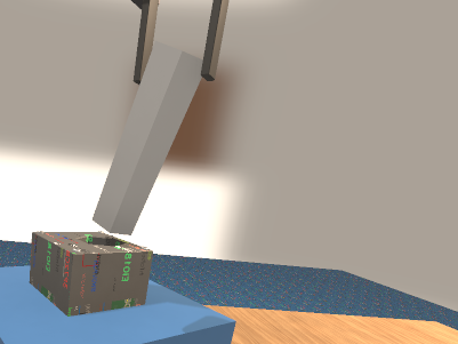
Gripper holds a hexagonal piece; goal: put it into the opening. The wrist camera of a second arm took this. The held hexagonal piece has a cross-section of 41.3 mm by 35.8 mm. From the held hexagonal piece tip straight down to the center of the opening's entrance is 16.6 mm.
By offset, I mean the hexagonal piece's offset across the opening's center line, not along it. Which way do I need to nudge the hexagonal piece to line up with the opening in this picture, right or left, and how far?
Left, 8.9 mm
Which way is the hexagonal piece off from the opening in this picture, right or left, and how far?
Right, 8.9 mm
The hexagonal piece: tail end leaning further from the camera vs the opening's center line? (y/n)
No
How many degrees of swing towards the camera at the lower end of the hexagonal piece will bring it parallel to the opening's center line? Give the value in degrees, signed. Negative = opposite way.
19
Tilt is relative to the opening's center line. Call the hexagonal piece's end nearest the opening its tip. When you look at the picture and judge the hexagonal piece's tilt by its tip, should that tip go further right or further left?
The tip should go further right.
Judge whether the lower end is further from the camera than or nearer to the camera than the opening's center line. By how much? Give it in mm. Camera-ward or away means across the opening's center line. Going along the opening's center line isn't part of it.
Unclear from this view: somewhere between 17.0 mm nearer and 5.0 mm further. I'd look again from closer, or from another side.
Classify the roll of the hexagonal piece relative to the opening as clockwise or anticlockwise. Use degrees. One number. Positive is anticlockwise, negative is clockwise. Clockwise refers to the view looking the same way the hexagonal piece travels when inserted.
20
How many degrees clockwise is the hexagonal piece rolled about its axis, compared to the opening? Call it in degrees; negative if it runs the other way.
-20
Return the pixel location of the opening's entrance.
[101, 240]
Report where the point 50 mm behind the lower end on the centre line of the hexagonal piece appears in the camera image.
[134, 168]
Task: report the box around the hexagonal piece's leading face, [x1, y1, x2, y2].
[92, 210, 133, 235]
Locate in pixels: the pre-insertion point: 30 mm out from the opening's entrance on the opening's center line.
[104, 206]
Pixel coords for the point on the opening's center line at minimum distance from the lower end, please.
[103, 221]
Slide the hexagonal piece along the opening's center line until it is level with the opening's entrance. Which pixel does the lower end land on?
[111, 241]
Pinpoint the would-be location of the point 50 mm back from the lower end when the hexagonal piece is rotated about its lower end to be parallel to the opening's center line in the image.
[120, 162]
